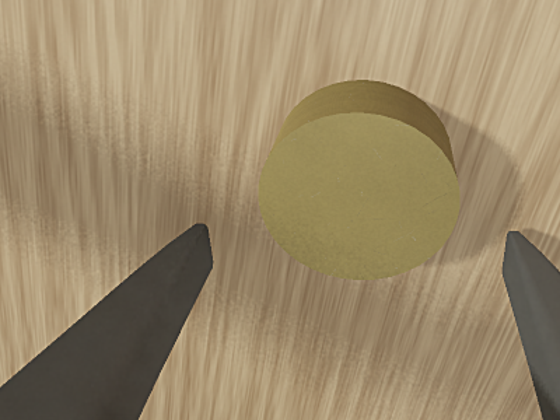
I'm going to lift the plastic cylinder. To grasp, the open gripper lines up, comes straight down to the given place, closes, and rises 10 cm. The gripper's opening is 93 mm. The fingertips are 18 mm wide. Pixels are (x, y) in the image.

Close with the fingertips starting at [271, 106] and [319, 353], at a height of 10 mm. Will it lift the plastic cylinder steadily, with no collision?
No
